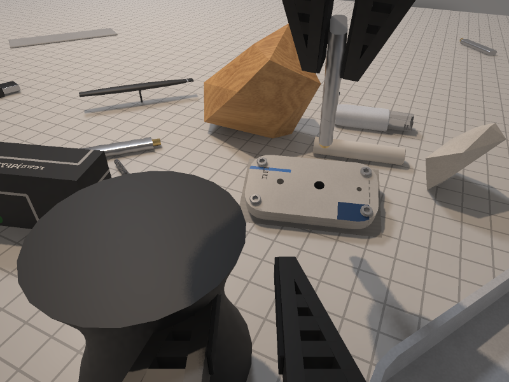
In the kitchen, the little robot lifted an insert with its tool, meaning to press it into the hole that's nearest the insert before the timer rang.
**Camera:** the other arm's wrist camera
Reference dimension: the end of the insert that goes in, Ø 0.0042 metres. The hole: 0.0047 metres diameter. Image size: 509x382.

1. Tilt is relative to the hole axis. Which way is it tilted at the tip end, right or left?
right
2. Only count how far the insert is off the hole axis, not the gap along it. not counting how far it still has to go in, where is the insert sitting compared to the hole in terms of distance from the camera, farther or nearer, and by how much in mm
nearer, 6.0 mm
